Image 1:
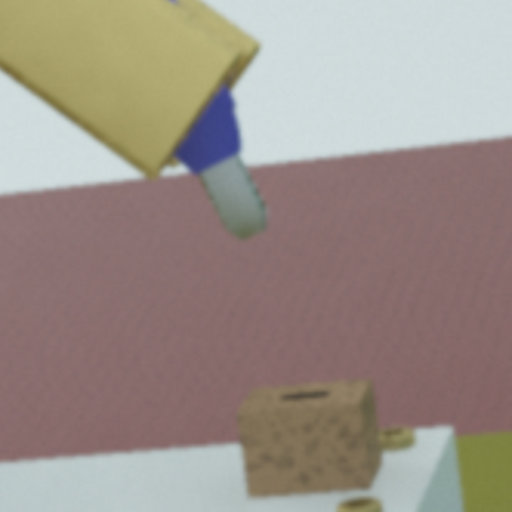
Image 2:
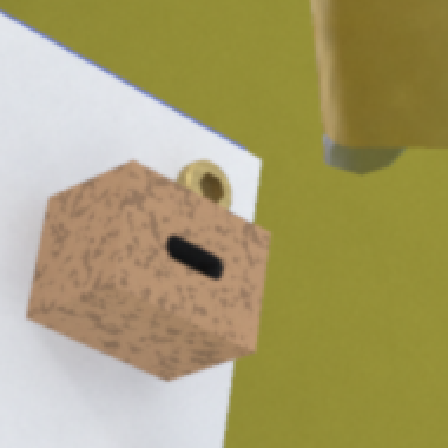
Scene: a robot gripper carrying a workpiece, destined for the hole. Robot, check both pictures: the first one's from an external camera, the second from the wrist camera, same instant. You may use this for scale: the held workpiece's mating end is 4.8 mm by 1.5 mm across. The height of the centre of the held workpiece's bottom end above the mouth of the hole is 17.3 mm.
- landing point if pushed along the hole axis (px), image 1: (276,397)
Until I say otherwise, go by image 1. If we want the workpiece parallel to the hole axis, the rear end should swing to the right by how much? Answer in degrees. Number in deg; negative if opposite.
19
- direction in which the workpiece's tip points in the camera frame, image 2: [-0.47, 0.47, 0.75]
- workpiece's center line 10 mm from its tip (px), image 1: (210,147)
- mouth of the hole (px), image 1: (304,395)
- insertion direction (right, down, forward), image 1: [0.17, 0.95, 0.27]
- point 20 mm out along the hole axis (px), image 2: (409,174)
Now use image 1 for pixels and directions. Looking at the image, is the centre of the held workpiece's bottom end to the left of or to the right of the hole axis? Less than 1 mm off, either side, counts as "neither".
left
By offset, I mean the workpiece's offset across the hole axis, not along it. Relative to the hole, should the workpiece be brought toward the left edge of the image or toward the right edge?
It should be brought toward the right edge.
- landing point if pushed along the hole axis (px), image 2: (161,238)
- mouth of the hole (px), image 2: (195,257)
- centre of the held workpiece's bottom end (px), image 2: (345,164)
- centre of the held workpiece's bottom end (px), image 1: (254,235)
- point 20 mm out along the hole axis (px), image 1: (279,207)
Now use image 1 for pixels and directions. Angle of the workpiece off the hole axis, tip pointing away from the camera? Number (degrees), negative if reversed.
-10
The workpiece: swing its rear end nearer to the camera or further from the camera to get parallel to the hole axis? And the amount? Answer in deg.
nearer, 10 deg
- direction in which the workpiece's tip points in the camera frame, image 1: [0.45, 0.89, 0.04]
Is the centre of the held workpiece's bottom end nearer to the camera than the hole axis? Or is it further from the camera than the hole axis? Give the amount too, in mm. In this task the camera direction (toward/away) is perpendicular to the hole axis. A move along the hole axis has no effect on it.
further, 0.8 mm
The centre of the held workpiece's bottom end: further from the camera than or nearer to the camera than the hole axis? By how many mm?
further, 0.8 mm
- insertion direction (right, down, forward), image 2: [-0.75, 0.26, 0.61]
